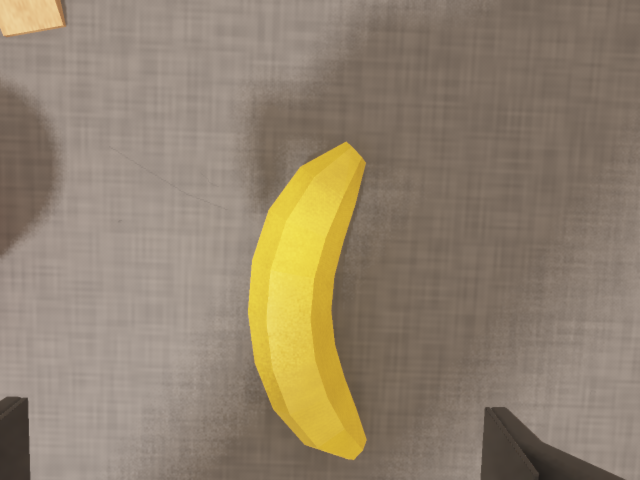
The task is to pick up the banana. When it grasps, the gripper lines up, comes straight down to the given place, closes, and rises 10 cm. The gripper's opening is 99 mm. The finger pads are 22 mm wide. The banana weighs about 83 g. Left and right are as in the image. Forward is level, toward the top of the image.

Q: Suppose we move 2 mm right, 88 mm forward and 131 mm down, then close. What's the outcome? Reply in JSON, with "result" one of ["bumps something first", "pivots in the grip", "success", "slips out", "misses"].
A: {"result": "misses"}

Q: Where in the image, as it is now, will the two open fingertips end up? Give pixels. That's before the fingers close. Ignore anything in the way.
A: [164, 96] and [406, 104]

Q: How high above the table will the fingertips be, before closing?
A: 14 mm

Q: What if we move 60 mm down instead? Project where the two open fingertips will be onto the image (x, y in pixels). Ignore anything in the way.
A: [114, 361] and [430, 368]
